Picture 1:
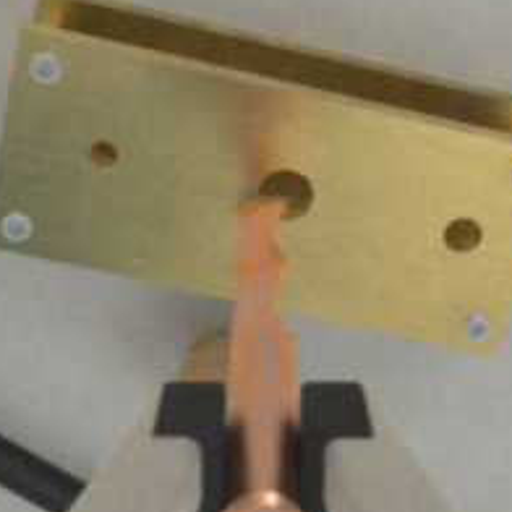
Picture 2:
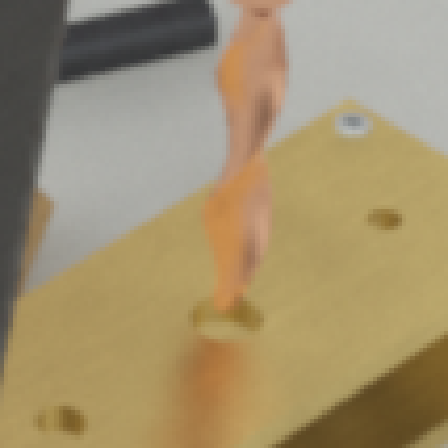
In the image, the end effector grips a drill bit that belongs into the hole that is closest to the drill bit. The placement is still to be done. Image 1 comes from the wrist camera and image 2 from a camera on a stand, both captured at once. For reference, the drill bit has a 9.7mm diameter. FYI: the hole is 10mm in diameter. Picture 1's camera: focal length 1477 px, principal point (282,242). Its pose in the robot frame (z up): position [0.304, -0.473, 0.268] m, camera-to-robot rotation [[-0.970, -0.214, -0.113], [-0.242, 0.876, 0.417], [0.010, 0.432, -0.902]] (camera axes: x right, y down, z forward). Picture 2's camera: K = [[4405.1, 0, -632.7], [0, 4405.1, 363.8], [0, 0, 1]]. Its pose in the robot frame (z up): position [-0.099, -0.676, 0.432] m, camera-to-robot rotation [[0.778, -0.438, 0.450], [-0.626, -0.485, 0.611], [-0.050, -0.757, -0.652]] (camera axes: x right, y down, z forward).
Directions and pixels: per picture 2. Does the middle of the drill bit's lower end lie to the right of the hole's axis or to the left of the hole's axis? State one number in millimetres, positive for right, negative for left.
0.0

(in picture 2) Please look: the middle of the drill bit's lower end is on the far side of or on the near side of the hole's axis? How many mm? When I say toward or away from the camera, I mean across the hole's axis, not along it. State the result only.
4.3 mm to the far side

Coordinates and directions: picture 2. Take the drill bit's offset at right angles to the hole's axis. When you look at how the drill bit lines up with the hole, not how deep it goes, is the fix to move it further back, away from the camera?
No

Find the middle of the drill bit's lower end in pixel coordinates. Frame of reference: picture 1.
(263,208)

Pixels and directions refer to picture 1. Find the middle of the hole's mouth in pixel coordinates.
(285,195)

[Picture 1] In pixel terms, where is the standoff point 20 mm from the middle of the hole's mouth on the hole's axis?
(287,244)

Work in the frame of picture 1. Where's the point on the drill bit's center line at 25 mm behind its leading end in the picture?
(263,272)

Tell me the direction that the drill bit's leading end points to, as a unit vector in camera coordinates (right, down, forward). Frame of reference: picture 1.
[-0.01, -0.43, 0.90]

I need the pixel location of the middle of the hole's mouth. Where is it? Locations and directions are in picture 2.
(226,318)

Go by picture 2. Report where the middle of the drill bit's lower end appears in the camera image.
(229,291)

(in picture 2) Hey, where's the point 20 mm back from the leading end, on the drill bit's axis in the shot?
(240,180)

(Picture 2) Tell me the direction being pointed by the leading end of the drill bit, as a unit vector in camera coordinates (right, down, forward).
[0.05, 0.76, 0.65]

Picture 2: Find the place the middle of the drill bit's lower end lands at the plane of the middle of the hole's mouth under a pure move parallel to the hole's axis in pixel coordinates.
(228,299)

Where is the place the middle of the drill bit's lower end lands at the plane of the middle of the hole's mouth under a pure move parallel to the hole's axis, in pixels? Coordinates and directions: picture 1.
(263,204)

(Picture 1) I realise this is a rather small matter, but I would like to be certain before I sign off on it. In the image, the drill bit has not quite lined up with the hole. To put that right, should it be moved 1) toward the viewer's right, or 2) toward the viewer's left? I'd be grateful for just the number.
1

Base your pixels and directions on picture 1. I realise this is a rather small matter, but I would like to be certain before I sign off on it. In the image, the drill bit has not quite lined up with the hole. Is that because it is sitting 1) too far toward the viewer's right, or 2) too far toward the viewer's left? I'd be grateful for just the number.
2
